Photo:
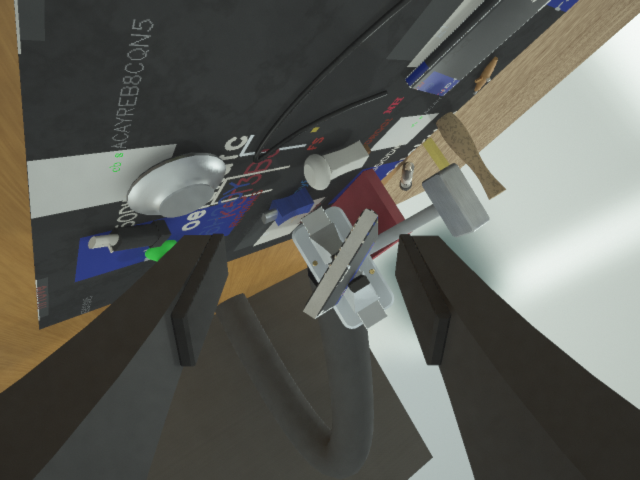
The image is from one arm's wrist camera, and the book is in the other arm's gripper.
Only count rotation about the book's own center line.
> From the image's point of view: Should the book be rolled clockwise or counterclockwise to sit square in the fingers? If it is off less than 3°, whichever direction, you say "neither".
Clockwise
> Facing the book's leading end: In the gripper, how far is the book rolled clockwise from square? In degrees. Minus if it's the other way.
-28
